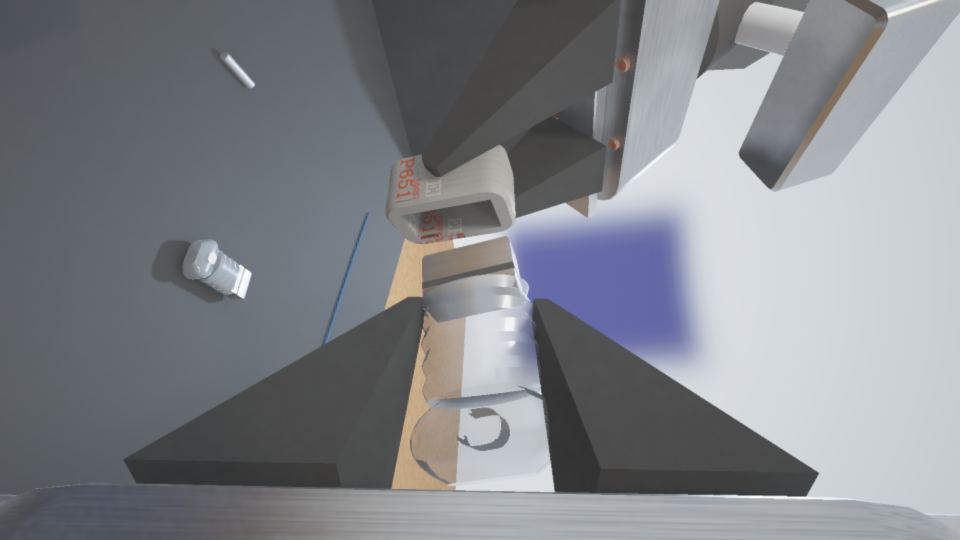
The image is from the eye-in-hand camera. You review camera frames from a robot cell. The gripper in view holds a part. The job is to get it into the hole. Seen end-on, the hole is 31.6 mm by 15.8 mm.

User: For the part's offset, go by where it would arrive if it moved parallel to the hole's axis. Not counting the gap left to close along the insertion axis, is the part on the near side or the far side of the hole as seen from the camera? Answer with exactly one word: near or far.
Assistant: near
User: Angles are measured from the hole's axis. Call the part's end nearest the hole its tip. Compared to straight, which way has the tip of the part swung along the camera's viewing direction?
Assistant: Away from the camera
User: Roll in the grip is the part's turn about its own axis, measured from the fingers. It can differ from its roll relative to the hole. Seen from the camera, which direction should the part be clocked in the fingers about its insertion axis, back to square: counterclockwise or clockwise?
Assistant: clockwise
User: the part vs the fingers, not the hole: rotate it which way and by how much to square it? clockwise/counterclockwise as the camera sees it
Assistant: clockwise, 15°
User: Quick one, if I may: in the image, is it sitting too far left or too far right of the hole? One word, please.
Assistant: right
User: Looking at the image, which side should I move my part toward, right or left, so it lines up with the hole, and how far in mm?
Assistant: Left, 6.2 mm
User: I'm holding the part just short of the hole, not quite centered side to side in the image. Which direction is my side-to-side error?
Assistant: Rightward.
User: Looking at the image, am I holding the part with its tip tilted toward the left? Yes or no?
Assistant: Yes
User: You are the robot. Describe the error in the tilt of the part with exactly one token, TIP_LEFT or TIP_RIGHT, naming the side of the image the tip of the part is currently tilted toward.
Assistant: TIP_LEFT
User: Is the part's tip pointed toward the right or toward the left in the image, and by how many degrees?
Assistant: Toward the left, 5°
